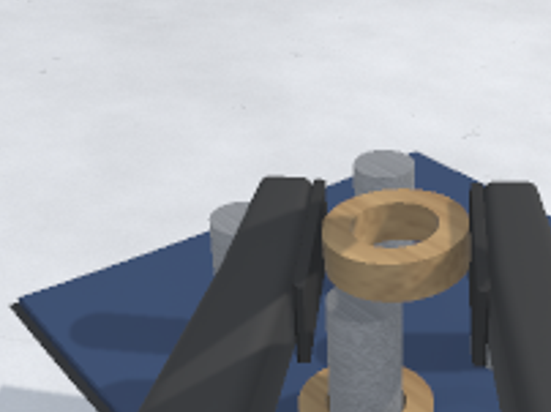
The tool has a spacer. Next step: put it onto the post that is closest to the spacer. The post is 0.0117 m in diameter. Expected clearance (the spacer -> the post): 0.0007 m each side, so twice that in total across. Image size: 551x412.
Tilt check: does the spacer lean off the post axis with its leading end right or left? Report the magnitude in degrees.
4° right
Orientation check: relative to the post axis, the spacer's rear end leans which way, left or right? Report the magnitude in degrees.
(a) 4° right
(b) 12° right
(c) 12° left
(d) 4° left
d
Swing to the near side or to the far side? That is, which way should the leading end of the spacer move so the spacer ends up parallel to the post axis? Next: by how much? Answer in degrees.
0°
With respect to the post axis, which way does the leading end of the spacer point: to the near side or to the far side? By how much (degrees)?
0°
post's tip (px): (363, 301)
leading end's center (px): (397, 262)
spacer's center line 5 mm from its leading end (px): (395, 234)
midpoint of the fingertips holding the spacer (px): (397, 218)
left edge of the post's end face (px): (325, 300)
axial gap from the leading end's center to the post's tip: 7.1 mm
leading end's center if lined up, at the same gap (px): (363, 262)
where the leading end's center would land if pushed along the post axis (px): (397, 300)
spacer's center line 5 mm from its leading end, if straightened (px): (398, 234)
